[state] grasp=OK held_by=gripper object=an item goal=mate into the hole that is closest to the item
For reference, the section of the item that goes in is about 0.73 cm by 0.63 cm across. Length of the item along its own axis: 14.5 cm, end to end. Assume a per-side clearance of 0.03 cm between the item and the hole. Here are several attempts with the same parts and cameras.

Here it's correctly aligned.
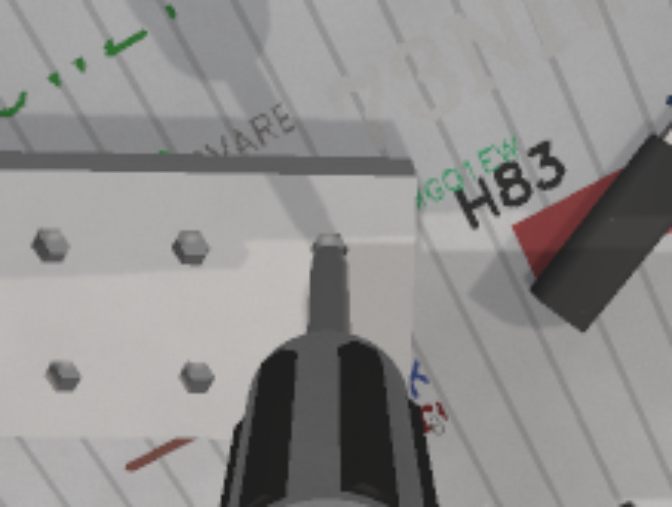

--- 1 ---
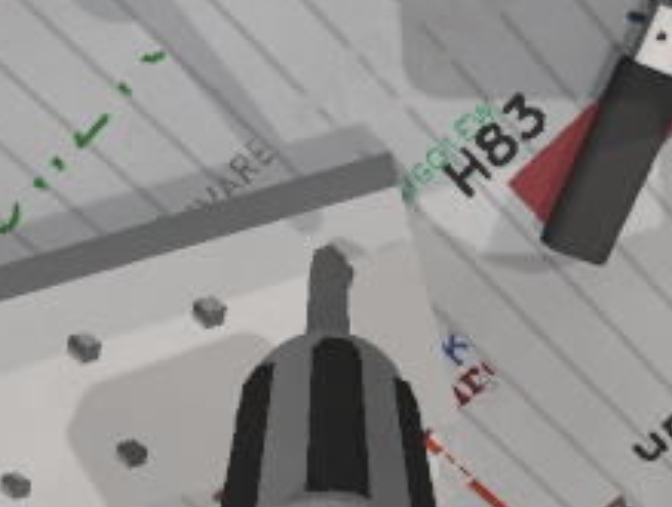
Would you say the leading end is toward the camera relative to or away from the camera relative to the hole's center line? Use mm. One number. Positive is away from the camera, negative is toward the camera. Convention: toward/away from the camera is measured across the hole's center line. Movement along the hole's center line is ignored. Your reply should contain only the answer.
-9
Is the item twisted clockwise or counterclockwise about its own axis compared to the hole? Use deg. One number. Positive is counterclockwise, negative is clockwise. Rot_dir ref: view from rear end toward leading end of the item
-1
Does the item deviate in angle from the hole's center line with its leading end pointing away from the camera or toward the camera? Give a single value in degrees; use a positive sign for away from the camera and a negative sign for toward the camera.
9
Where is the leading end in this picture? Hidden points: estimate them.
x=328, y=261
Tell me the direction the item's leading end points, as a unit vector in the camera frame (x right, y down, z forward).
[-0.03, -0.46, 0.89]
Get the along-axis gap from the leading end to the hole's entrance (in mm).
13 mm

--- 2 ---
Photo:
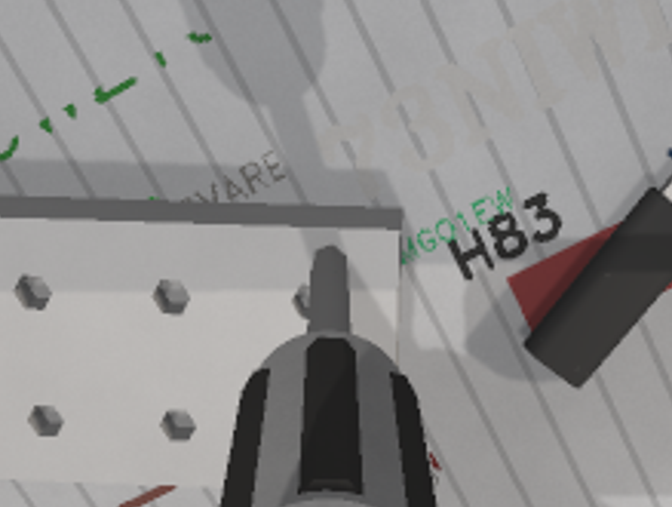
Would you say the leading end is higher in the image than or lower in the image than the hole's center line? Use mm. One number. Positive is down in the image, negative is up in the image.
-8
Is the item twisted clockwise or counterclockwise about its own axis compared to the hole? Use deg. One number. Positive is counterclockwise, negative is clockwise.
21
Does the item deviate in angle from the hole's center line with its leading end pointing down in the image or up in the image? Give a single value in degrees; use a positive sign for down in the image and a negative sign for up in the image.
0
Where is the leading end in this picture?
x=329, y=261
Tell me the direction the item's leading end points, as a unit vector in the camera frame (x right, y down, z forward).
[-0.03, -0.46, 0.89]
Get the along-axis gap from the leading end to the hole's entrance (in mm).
0 mm

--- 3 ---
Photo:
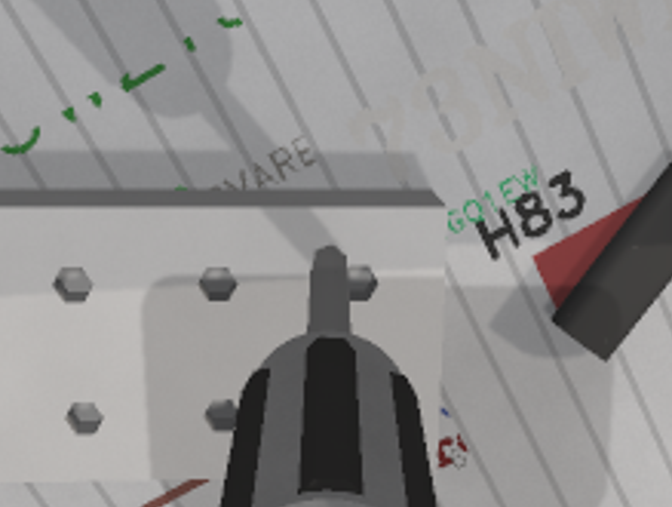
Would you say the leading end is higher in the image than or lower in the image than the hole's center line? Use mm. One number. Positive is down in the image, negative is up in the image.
-5
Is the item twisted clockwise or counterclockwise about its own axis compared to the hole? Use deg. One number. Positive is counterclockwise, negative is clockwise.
21
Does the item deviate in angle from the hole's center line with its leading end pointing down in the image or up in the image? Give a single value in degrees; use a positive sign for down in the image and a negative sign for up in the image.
-1
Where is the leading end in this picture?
x=329, y=261
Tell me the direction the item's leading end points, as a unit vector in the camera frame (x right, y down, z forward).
[-0.03, -0.46, 0.89]
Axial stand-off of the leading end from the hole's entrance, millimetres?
Unclear from nearly end-on: roughly 0 to 24 mm. A side view would settle it.

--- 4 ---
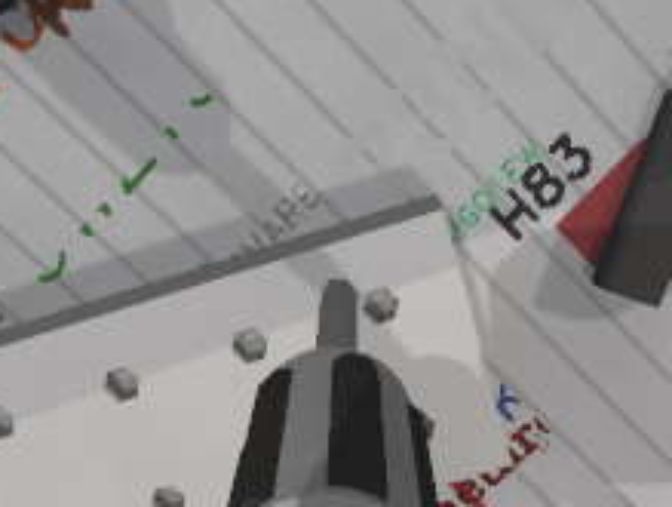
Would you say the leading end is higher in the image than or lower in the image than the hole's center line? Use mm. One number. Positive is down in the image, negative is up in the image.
-3
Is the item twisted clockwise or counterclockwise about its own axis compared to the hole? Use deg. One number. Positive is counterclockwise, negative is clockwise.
-11
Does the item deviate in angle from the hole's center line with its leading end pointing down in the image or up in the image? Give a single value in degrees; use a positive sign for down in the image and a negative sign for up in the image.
0
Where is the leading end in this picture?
x=338, y=294
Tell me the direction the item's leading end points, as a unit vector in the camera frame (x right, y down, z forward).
[-0.02, -0.42, 0.91]
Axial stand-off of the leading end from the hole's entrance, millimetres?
Unclear from nearly end-on: roughly 0 to 28 mm. A side view would settle it.

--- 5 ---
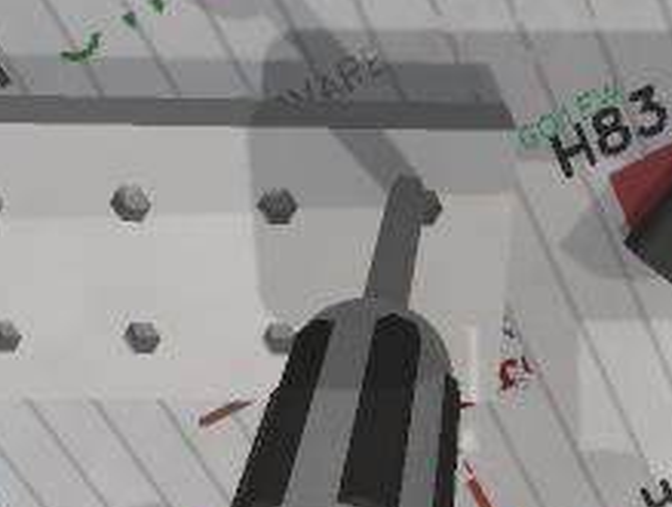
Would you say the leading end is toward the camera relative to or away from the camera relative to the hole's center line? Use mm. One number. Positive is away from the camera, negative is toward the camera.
-4
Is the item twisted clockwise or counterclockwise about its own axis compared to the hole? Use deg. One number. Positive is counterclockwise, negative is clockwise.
0
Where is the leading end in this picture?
x=408, y=191
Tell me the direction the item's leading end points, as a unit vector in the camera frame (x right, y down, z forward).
[0.08, -0.55, 0.83]
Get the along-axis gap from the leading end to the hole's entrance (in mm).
1 mm
